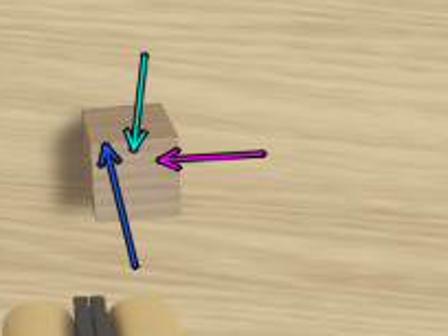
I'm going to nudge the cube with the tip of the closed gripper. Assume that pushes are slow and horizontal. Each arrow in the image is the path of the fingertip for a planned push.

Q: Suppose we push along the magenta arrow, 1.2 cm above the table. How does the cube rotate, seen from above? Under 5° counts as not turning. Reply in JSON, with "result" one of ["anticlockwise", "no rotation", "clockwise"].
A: {"result": "no rotation"}

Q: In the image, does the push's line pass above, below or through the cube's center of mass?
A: Through it

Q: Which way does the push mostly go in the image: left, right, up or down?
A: left

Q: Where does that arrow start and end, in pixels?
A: From (263, 153) to (160, 160)
